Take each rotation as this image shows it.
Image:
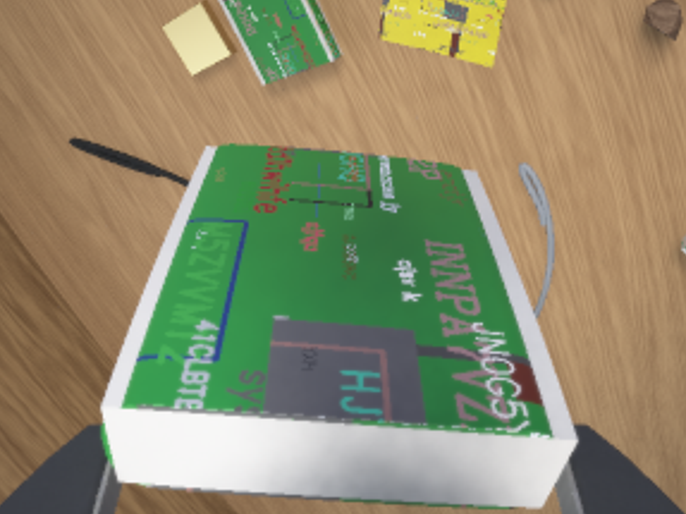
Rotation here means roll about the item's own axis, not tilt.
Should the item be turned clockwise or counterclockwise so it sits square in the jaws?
Counterclockwise

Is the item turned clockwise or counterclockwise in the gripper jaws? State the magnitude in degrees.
5.8° clockwise
